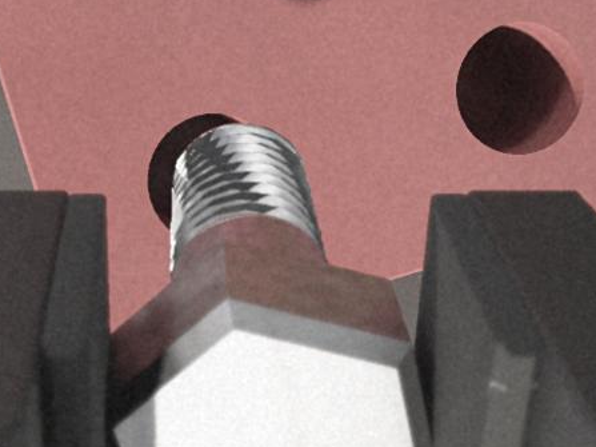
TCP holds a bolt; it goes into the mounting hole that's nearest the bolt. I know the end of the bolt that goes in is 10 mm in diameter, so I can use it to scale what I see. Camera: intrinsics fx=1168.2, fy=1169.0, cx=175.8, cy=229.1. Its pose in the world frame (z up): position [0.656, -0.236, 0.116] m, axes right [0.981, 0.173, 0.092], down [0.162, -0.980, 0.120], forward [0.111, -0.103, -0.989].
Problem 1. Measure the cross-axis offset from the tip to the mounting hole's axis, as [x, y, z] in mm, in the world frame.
[-0.3, -0.8, 0.0]
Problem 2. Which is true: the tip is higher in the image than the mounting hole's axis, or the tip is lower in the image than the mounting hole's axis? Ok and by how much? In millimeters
Higher, 0.7 mm
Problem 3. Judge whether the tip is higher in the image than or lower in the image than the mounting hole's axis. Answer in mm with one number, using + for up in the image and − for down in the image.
0.7
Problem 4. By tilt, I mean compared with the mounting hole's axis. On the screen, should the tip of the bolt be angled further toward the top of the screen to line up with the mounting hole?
No
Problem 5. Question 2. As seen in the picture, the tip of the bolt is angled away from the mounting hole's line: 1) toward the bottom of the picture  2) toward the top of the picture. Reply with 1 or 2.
2
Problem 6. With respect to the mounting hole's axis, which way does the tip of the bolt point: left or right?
Right
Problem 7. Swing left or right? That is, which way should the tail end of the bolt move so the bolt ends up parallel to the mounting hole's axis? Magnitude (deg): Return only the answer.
Right, 5 degrees
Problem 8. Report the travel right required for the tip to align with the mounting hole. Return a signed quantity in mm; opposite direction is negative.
-0.4
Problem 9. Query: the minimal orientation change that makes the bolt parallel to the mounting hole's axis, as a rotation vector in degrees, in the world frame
[-21, 1, 0]
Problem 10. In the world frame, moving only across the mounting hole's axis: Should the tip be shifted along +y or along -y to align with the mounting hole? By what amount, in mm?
-y, 0.8 mm
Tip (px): (239, 182)
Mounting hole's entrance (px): (214, 180)
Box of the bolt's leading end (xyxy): [174, 122, 304, 240]
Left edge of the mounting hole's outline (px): (147, 181)
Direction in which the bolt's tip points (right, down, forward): [0.00, -0.46, 0.89]
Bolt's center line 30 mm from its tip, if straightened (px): (329, 232)
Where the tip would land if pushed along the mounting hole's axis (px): (219, 171)
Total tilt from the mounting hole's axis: 21 degrees
